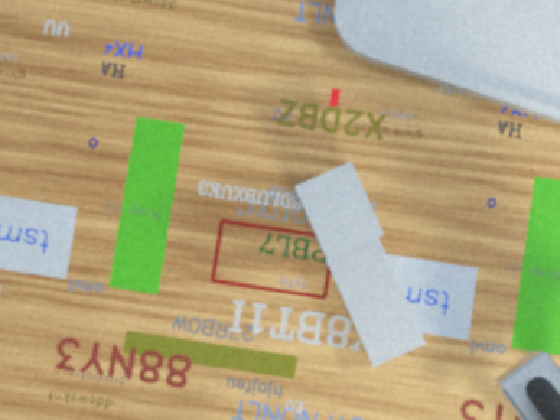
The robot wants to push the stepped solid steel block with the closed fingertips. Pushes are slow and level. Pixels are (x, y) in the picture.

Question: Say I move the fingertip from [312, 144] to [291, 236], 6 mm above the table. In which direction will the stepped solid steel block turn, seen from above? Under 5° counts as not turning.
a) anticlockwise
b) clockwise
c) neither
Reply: a
